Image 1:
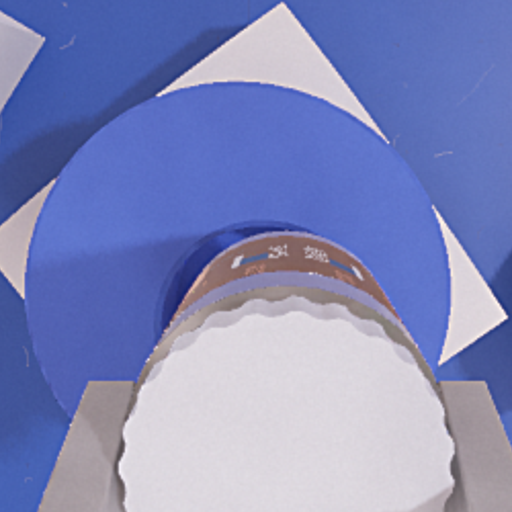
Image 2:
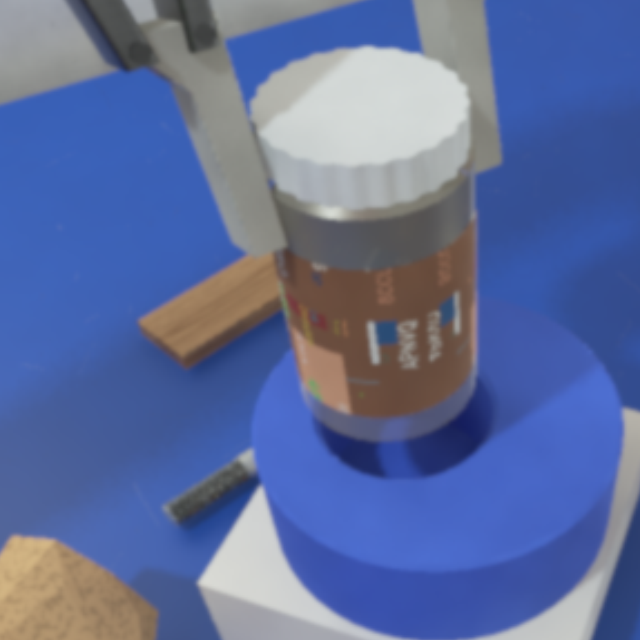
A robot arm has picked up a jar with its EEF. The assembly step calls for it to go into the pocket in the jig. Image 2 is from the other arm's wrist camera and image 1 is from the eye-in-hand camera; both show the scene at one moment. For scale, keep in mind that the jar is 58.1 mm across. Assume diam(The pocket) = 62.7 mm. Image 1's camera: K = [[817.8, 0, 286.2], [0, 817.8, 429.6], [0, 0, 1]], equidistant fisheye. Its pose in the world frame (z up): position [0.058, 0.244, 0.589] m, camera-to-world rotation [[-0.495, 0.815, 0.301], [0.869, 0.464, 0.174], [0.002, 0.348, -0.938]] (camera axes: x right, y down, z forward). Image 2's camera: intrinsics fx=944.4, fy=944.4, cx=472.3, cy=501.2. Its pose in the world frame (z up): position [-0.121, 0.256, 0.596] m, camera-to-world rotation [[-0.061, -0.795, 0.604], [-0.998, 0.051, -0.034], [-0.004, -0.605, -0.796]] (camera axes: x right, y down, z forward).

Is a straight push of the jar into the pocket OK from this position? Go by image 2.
Not yet. Shift the jar 5 mm right and 6 mm away from the camera. Then push it straight in.

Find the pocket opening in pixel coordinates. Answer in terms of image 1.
[262, 329]

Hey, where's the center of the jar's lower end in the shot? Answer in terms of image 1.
[286, 334]

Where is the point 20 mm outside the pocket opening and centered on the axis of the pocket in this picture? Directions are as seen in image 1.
[260, 345]

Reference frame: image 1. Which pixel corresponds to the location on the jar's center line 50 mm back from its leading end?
[286, 388]

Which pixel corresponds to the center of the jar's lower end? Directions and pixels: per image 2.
[389, 379]

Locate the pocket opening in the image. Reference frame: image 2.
[405, 407]

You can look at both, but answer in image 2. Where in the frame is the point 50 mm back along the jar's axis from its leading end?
[376, 258]

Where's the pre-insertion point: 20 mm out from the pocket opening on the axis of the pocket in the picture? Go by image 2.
[401, 367]

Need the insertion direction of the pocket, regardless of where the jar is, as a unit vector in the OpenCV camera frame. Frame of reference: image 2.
[0.00, 0.60, 0.80]

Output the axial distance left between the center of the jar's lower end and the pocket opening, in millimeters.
21 mm

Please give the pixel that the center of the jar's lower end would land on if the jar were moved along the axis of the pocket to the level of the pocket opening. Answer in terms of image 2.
[393, 421]

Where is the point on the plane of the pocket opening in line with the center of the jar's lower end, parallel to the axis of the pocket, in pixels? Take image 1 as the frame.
[285, 317]

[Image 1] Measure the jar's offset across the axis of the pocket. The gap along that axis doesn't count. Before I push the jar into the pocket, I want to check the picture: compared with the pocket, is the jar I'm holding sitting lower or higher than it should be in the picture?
higher

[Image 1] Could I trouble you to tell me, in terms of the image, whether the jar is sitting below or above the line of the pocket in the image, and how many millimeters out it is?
Above, 4 mm

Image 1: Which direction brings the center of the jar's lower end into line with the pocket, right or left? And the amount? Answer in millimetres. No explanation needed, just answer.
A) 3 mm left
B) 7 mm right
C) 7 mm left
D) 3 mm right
C

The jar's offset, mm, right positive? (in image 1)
7 mm
